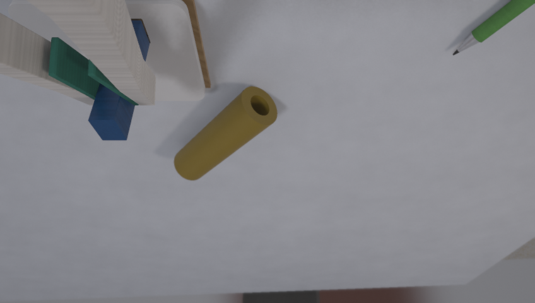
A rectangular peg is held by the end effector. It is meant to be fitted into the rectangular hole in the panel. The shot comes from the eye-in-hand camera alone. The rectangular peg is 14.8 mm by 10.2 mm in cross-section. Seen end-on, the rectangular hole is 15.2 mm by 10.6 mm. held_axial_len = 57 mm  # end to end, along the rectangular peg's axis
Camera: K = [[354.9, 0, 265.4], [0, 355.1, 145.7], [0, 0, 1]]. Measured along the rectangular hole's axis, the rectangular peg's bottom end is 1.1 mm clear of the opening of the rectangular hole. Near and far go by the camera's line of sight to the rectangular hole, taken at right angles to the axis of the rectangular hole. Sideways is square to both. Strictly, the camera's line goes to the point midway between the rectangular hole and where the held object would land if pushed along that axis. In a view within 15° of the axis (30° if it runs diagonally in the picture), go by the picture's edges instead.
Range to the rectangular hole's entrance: 19.1 cm
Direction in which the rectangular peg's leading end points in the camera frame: [0.00, -0.85, 0.52]
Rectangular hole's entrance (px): (135, 31)
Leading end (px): (135, 33)
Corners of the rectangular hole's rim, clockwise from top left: (119, 18), (141, 18), (151, 43), (129, 43)

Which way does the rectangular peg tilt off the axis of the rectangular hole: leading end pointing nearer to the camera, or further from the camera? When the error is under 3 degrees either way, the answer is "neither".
neither
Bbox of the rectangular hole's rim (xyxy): [119, 18, 151, 43]

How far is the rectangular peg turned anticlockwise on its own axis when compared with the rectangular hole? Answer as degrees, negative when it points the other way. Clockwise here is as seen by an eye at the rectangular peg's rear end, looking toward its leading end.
0.0
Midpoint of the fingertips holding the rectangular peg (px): (122, 91)
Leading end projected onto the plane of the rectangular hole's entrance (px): (135, 31)
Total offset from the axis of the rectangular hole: 0.1 mm
